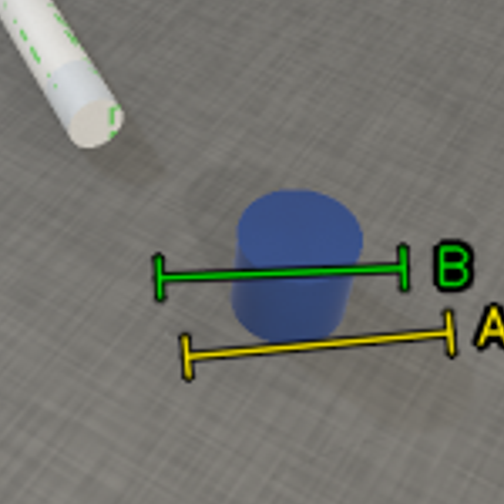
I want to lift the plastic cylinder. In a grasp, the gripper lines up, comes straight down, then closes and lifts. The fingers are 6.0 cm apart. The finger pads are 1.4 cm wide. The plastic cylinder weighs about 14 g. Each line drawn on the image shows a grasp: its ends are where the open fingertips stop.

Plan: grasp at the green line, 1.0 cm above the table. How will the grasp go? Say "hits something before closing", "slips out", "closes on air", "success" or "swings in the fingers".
success
